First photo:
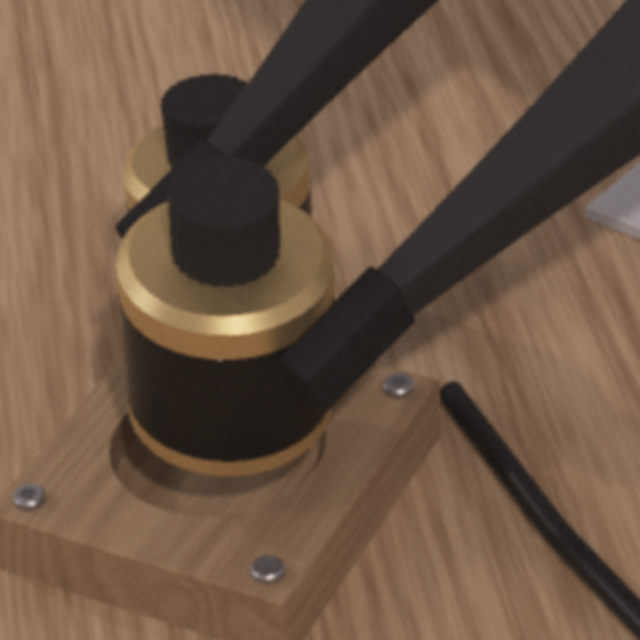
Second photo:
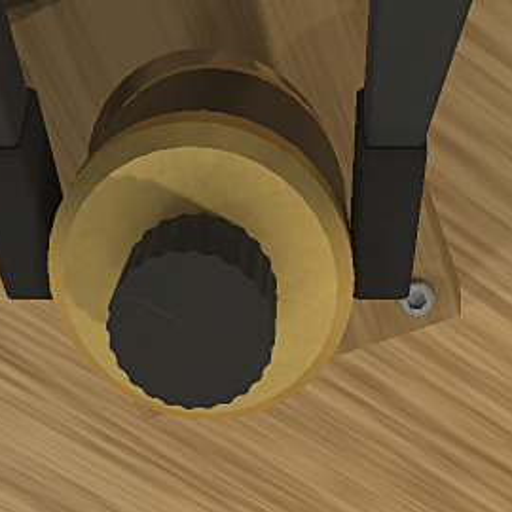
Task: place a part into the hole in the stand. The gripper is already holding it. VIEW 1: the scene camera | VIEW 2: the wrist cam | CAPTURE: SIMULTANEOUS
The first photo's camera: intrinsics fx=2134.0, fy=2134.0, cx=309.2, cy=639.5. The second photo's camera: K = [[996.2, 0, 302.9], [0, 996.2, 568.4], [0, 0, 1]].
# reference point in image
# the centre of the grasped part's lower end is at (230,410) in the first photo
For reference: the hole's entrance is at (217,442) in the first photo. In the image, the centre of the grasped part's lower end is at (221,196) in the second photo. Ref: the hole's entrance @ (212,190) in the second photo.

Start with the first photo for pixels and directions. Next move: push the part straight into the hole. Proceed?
No. Swing the part's tail end 4° left and 5° farther from the camera, pivoting on its leading end. Move the part 2.9 mm left and 1.5 mm farther from the camera. Then slide it straight in.
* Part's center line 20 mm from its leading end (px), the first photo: (227,324)
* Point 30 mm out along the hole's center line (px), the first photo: (200,305)
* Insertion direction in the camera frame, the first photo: [0.07, 0.69, 0.72]
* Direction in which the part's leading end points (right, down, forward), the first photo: [-0.01, 0.63, 0.78]
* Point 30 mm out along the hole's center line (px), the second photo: (168,259)
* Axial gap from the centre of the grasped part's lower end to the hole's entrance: 8.1 mm
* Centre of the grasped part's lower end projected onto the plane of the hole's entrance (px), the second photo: (230,180)
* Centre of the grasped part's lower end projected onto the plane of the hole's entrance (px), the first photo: (234,445)
